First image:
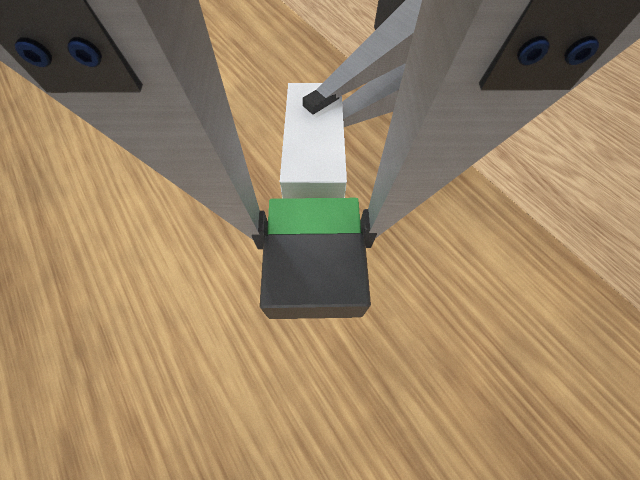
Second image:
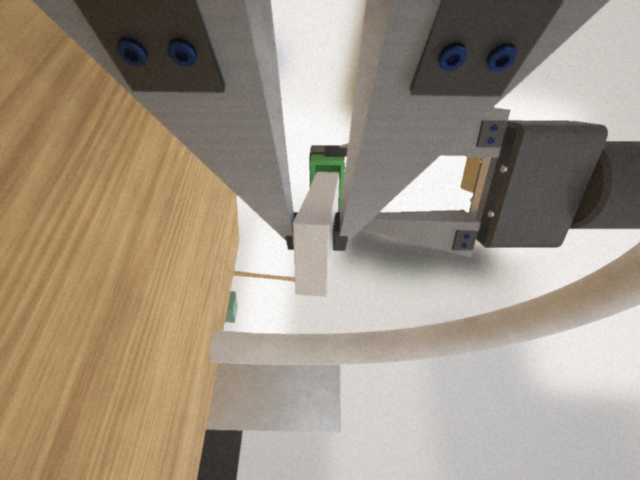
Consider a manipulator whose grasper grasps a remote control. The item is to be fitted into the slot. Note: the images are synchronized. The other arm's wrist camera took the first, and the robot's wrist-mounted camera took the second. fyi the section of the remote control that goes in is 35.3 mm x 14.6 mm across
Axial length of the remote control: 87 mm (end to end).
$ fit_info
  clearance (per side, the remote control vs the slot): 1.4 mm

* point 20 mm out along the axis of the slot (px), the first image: x=313, y=179
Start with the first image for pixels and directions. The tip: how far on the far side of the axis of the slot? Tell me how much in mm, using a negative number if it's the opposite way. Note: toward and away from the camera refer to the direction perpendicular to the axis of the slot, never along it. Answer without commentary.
-0.1
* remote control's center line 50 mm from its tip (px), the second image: x=319, y=227
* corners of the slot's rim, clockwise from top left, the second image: x=314, y=165, x=340, y=165, x=338, y=217, x=314, y=216
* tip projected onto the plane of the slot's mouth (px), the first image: x=313, y=210
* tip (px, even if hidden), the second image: x=327, y=198
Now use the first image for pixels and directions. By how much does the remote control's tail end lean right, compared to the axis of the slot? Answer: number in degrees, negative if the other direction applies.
1
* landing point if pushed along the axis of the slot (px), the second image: x=327, y=192
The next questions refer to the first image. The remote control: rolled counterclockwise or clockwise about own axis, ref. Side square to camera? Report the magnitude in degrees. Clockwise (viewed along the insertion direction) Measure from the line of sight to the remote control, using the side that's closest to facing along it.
clockwise, 1°
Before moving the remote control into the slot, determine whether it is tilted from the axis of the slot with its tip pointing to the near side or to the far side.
near side
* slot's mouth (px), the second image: x=326, y=192
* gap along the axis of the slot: 11.9 mm
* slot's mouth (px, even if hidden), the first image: x=314, y=210
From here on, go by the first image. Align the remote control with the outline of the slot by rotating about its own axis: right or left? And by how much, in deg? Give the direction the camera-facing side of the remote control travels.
0°
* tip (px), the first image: x=313, y=191
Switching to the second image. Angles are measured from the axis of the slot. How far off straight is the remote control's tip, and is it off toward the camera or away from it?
2°, away from the camera
